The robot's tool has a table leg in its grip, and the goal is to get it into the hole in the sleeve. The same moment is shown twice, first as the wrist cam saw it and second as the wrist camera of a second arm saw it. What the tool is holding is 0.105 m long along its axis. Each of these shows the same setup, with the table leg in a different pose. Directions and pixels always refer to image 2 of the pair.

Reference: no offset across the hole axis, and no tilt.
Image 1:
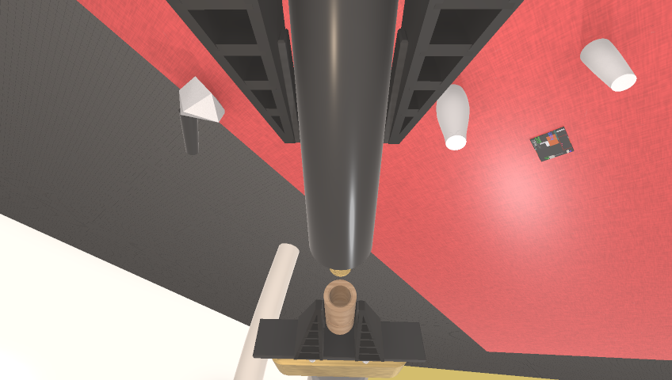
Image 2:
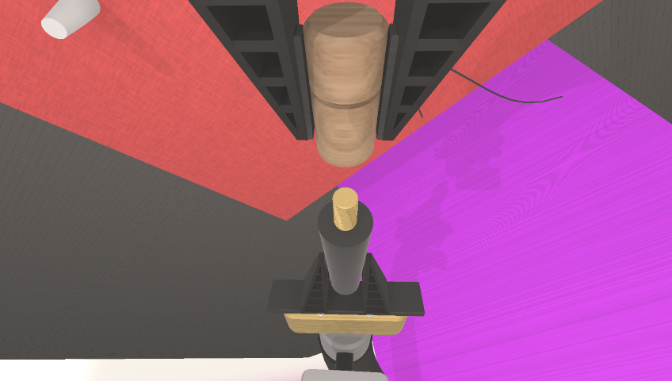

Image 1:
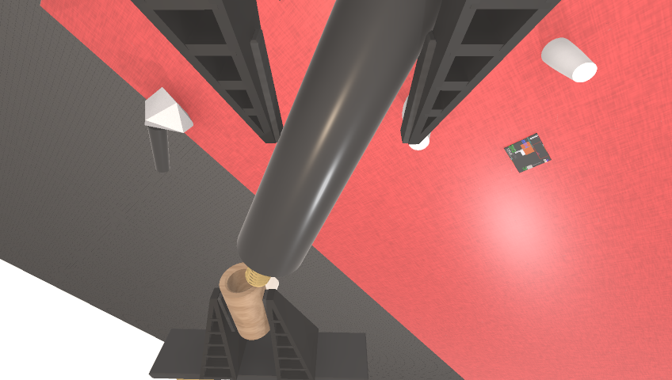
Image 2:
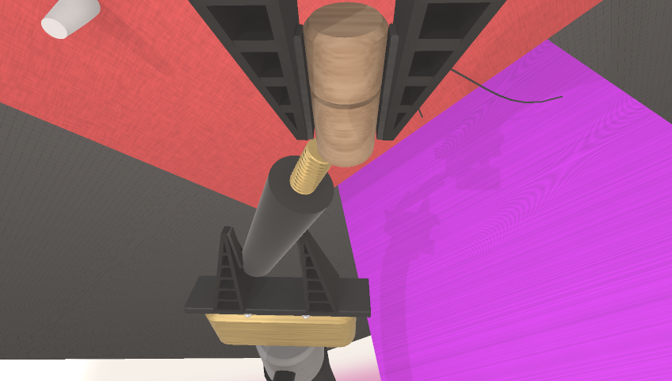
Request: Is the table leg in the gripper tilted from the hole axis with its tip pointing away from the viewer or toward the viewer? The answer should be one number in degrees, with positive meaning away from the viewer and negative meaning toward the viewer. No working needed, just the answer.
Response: -2

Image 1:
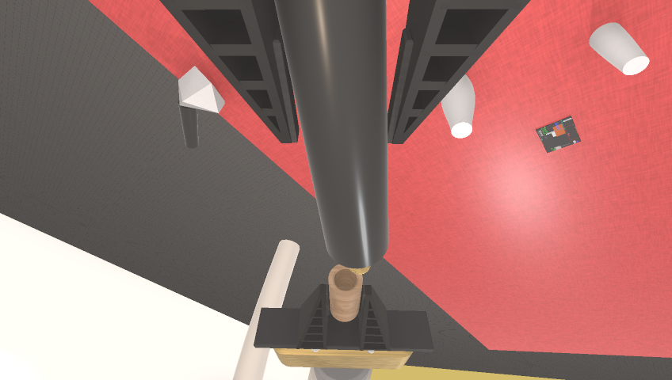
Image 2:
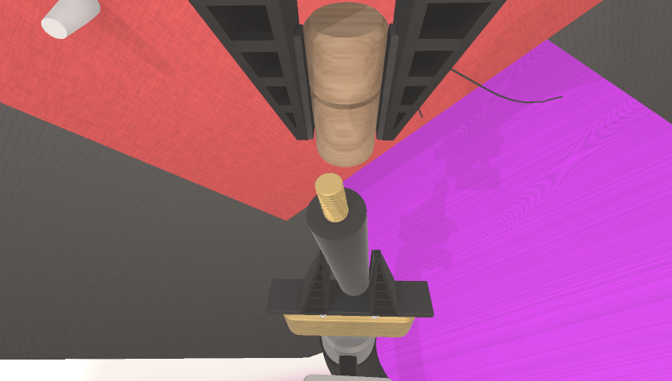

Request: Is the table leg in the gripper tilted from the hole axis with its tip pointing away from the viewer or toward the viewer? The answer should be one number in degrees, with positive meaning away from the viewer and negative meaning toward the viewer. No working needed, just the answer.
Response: +1
